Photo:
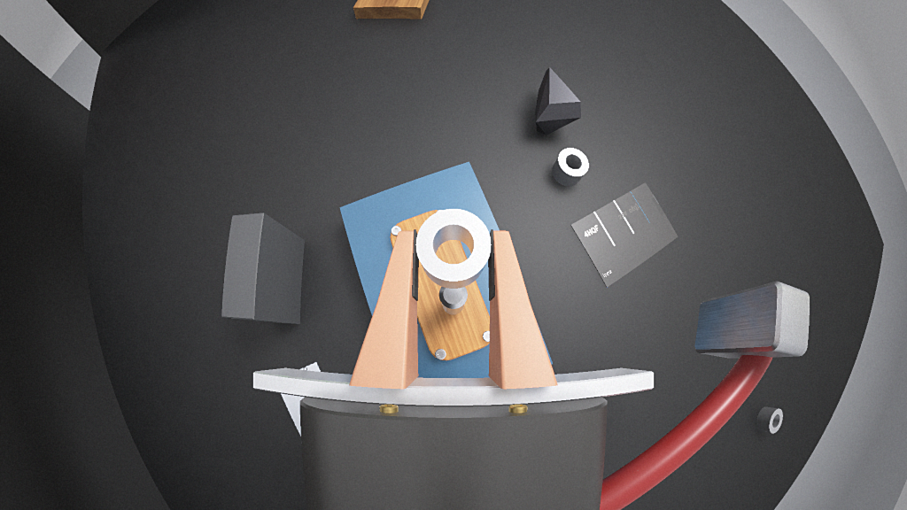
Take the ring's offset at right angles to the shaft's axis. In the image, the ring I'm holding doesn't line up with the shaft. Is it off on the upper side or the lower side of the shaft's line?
upper
